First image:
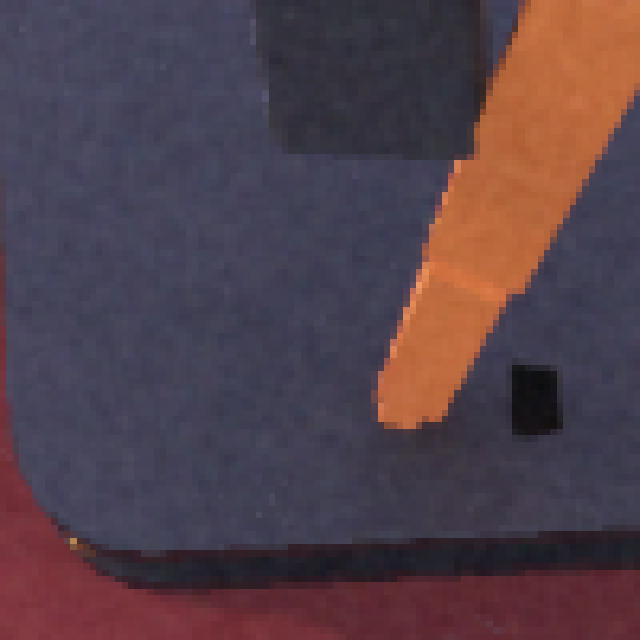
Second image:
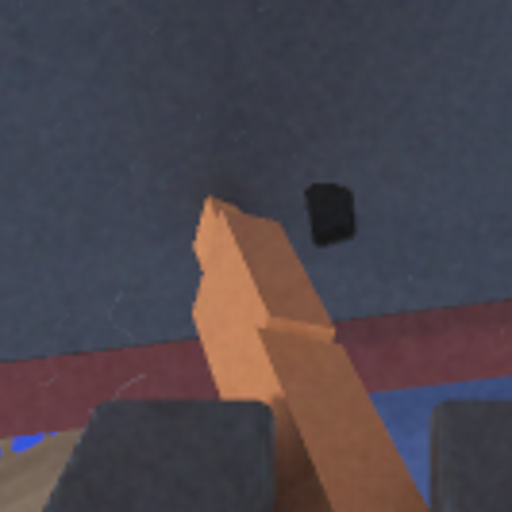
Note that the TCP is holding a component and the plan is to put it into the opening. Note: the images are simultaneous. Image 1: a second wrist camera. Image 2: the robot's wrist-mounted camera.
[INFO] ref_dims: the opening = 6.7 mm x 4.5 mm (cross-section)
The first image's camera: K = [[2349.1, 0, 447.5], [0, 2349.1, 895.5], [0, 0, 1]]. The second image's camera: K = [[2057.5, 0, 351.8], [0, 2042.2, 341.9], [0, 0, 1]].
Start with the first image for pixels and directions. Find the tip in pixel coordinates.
x=404, y=399
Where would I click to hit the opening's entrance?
x=536, y=399
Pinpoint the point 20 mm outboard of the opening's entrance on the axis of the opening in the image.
x=548, y=335
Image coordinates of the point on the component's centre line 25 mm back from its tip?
x=446, y=314
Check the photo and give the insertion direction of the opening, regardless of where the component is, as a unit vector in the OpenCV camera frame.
[-0.01, 0.06, 1.00]
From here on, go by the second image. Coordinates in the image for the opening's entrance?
x=331, y=214
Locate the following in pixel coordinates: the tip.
x=217, y=225
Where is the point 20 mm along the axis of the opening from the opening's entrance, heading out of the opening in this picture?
x=339, y=277
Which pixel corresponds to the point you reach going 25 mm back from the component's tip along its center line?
x=249, y=301
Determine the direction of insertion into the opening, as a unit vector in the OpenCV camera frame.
[-0.04, -0.36, 0.93]
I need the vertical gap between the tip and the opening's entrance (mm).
0.5
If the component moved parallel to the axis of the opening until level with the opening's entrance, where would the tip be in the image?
x=217, y=224
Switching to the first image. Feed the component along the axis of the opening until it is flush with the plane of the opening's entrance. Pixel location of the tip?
x=404, y=401
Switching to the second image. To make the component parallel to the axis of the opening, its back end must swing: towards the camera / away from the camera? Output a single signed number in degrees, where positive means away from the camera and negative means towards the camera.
1
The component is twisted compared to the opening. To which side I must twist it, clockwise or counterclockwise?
Counterclockwise
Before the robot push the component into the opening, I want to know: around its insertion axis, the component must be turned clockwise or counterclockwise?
Counterclockwise
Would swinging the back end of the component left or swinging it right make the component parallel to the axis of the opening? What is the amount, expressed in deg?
8 degrees left
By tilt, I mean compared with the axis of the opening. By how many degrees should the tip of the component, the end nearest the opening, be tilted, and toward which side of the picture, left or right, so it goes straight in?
8° to the right
